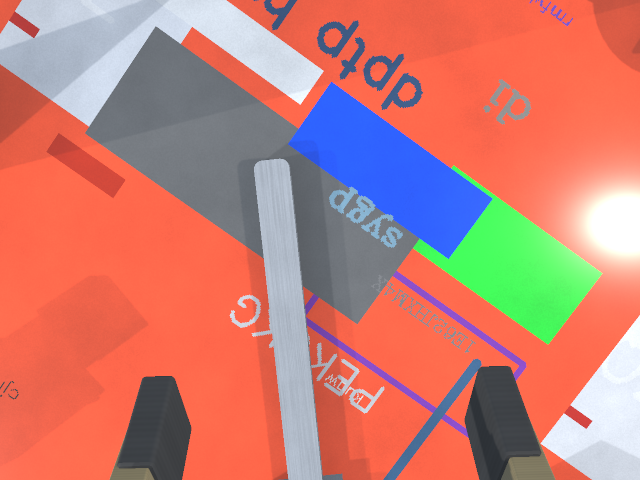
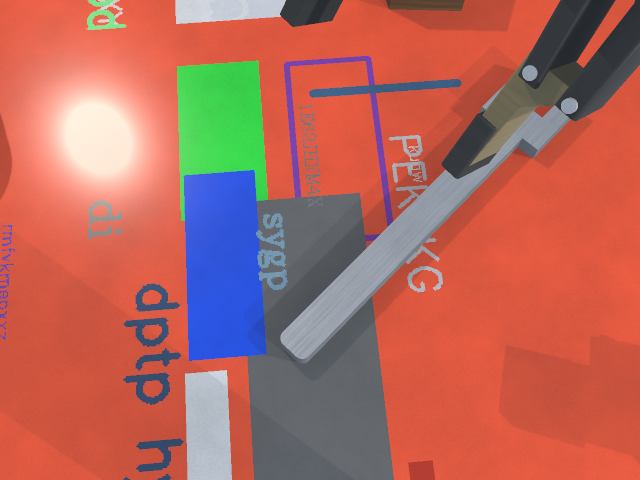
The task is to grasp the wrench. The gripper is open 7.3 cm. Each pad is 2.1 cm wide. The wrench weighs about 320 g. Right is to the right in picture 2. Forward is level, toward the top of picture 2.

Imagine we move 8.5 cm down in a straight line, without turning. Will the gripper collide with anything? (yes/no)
no
